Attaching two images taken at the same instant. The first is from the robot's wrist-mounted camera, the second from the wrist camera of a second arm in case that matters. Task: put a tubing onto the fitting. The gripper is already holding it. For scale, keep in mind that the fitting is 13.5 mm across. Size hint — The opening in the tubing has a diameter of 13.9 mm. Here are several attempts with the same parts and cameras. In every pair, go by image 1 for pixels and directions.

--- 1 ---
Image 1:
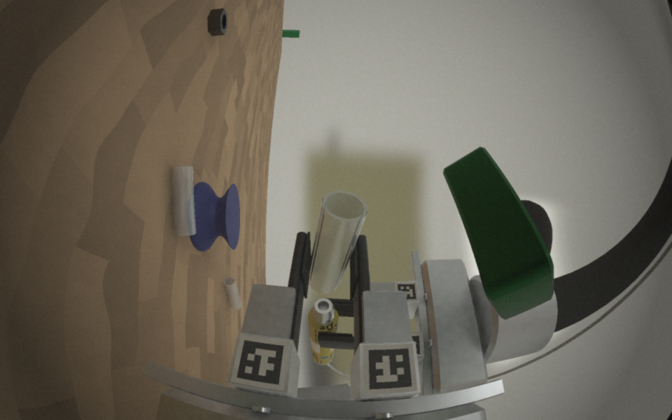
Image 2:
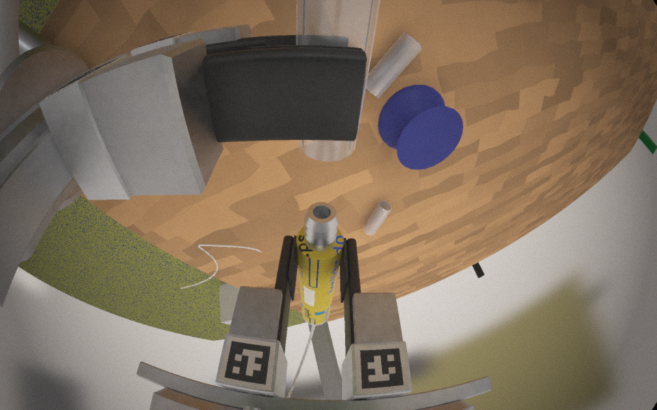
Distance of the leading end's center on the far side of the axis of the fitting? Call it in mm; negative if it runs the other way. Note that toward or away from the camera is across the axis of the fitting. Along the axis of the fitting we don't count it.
0
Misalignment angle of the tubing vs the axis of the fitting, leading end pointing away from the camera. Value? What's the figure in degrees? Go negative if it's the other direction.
0
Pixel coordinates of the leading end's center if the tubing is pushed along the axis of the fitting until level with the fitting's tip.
[323, 305]

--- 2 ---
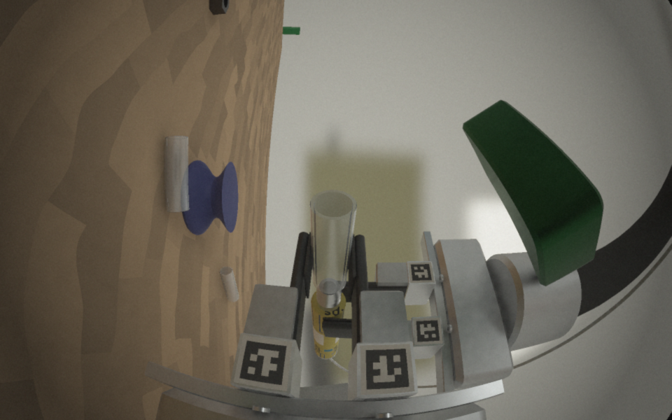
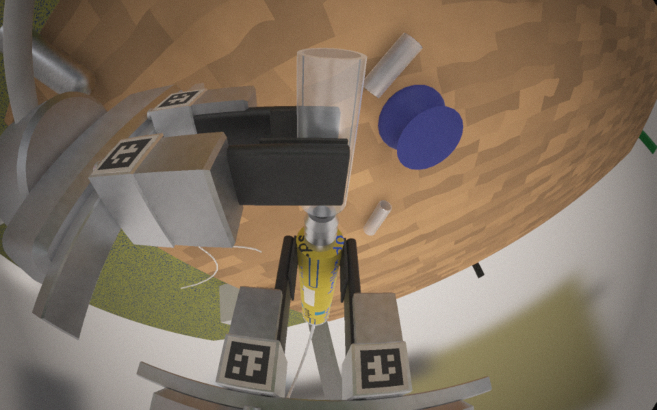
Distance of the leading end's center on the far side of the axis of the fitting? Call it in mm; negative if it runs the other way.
0
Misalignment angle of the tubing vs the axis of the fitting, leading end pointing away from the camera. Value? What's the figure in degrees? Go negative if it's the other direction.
0
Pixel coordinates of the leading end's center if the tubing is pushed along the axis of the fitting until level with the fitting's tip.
[329, 286]

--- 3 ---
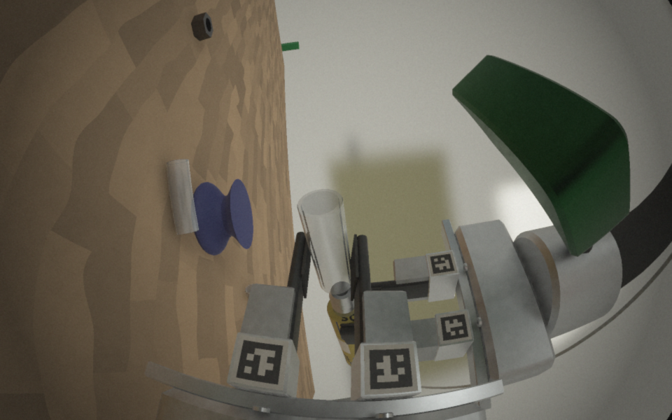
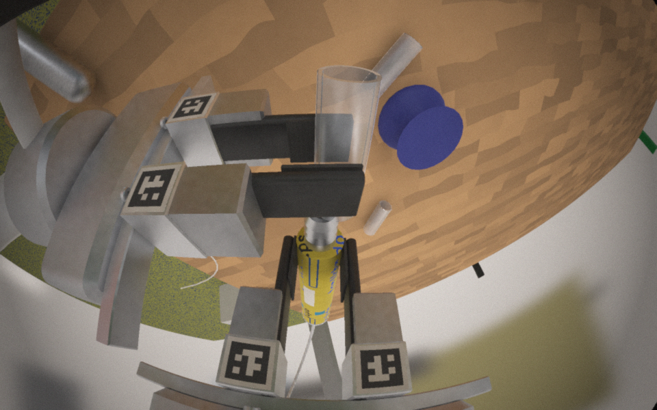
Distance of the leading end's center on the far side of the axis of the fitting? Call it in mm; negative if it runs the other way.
6
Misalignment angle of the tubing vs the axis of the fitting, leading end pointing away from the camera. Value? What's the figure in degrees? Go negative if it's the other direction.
1
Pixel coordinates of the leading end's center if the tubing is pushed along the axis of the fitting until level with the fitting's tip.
[336, 281]

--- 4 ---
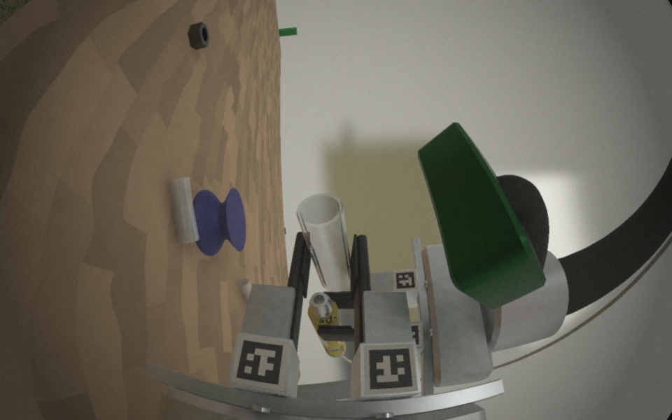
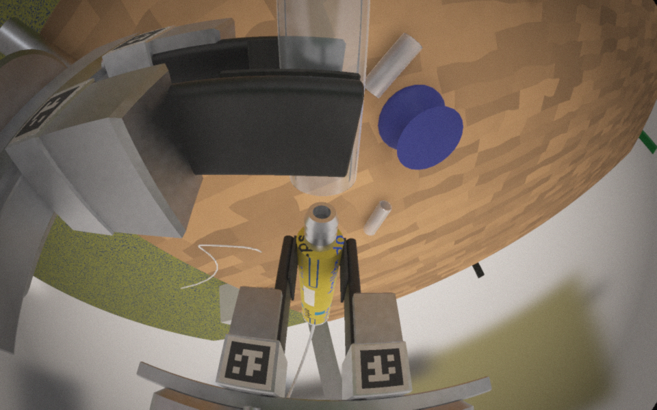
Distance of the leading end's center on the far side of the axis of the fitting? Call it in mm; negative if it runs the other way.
-5
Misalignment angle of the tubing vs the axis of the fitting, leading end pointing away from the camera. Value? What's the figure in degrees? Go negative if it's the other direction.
2
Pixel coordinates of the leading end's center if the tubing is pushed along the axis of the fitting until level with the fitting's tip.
[340, 301]

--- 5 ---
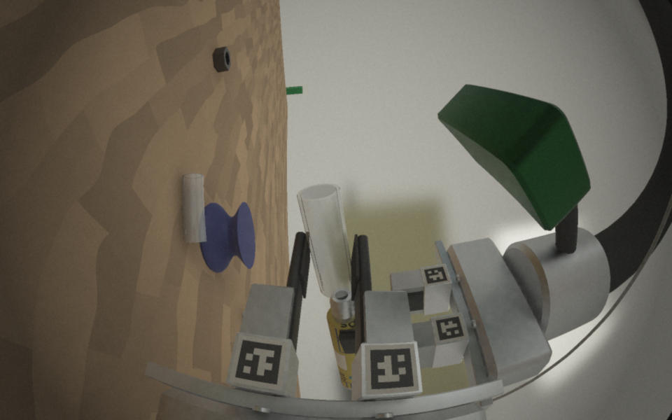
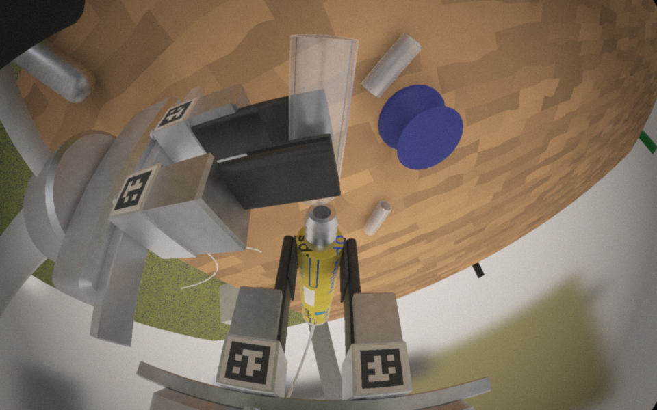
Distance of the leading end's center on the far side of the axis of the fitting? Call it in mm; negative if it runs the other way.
-3
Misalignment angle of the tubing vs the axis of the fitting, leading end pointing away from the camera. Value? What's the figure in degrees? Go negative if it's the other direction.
-2
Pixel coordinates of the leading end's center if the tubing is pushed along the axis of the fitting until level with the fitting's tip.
[338, 299]

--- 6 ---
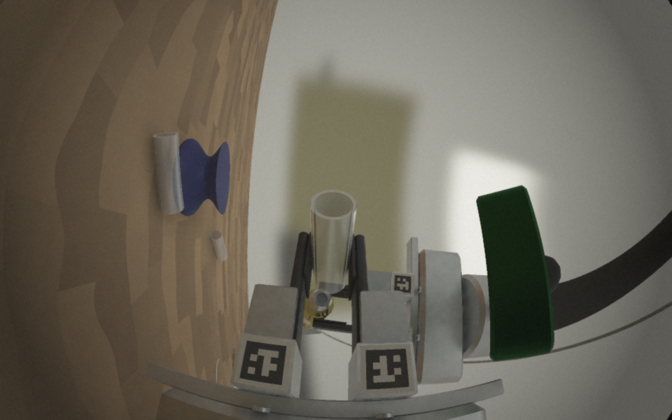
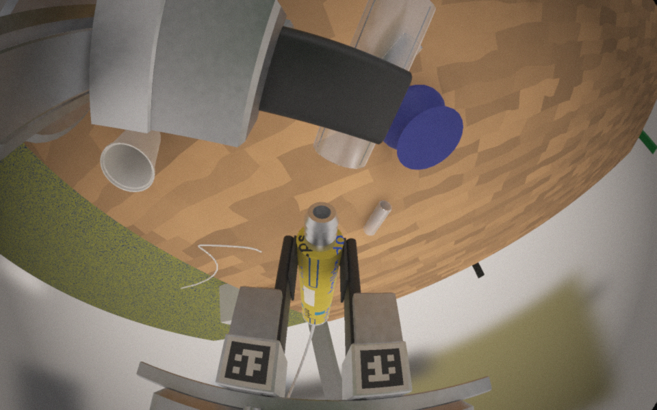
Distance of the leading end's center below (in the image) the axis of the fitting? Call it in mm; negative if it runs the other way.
-4
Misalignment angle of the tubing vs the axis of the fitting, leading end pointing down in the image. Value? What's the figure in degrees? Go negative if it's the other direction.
17
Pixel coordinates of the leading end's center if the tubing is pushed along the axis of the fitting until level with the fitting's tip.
[323, 291]
